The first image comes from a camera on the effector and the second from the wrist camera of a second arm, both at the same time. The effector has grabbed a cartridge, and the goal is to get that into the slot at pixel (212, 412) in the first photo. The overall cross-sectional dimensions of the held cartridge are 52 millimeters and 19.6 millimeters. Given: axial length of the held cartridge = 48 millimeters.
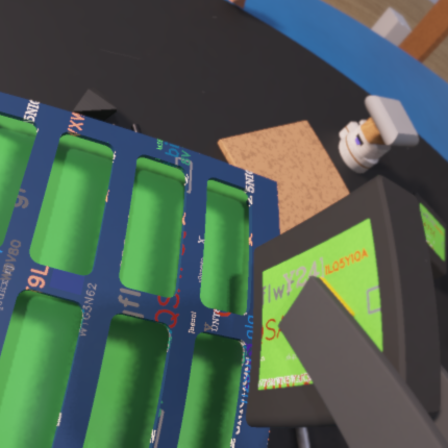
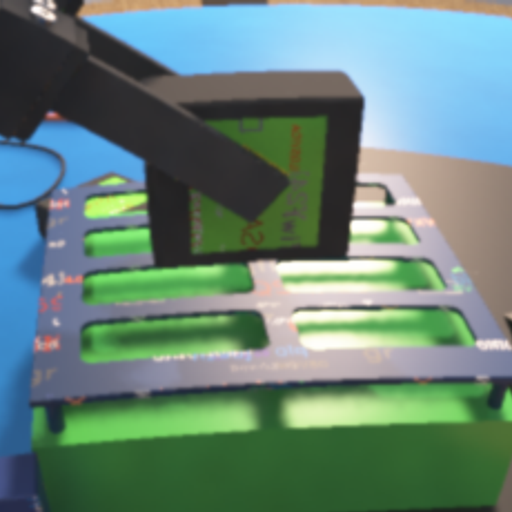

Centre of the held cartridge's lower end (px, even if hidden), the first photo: (275, 336)
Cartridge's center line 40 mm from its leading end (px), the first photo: (390, 301)
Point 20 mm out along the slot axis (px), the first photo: (247, 412)
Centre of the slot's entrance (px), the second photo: (173, 333)
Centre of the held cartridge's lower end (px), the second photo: (248, 244)
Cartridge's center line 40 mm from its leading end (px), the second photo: (249, 112)
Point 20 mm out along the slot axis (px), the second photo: (170, 275)
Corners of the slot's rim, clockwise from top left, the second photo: (80, 321), (261, 308), (272, 349), (79, 364)
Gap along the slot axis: 29.1 mm
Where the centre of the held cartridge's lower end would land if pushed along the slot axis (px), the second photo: (247, 330)
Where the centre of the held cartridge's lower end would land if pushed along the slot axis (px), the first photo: (222, 351)
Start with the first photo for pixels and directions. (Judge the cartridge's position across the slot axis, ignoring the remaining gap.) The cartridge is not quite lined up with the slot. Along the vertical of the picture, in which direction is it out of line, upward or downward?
Upward
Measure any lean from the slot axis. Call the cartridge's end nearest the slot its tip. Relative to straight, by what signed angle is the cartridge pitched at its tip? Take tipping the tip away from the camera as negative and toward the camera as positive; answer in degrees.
+5°
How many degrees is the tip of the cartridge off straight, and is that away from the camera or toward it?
5°, toward the camera
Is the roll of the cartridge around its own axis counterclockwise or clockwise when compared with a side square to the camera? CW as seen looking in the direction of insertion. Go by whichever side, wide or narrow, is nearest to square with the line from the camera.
Clockwise
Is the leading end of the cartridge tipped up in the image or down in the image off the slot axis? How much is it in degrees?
Up, 1°
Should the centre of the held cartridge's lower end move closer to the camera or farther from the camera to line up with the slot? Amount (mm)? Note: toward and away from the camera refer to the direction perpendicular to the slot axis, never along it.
Closer, 5.8 mm
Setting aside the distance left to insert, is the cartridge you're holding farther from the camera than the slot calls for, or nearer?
Farther
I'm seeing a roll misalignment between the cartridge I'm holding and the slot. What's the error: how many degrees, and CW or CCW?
2° CCW
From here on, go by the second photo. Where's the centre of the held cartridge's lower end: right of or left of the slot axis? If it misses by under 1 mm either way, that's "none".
Right
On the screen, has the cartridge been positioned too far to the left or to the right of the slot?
It has been positioned too far to the right.
